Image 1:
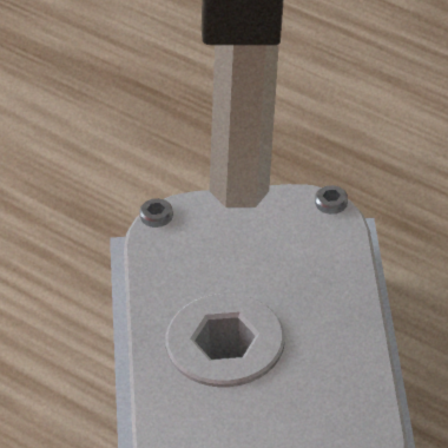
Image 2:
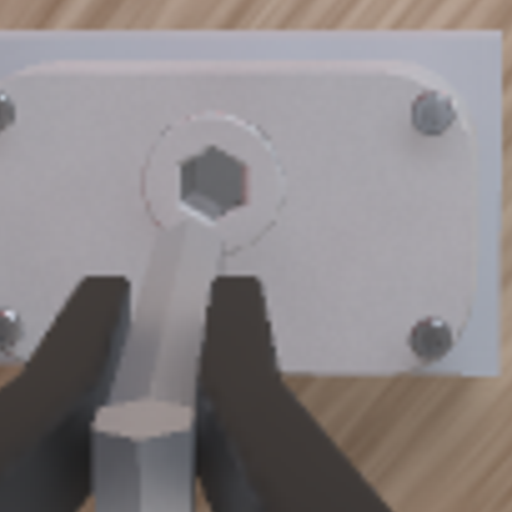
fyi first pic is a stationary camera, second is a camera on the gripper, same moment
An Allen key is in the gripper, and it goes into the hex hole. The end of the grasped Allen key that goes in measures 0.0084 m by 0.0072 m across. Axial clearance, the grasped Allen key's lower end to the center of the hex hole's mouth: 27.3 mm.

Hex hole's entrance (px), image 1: [224, 336]
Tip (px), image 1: [239, 194]
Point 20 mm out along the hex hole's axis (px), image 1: [219, 244]
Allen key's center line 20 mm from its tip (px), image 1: [245, 73]
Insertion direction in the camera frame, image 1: [0.01, 0.67, 0.75]
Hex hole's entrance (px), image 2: [211, 185]
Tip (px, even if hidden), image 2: [190, 253]
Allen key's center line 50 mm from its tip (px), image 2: [154, 424]
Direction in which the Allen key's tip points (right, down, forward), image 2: [0.00, -0.26, 0.96]
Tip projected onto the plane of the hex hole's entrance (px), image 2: [230, 210]
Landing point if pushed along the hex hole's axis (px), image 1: [244, 322]

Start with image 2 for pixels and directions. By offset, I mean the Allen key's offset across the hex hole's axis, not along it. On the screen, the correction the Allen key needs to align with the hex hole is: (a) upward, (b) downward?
(a) upward

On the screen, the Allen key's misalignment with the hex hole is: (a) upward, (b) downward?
(b) downward

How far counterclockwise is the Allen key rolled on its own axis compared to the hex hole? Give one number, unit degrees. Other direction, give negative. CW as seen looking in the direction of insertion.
-1

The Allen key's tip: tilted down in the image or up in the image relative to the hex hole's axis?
Up

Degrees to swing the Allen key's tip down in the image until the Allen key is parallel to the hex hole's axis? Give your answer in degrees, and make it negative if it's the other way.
+5

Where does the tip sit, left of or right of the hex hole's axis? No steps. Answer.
Right

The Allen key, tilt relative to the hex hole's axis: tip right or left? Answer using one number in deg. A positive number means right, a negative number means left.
-7

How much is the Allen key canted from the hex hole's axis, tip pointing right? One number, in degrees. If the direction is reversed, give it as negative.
-7

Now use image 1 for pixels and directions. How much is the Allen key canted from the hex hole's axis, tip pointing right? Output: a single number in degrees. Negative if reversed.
-4

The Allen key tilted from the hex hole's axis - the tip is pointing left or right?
Left
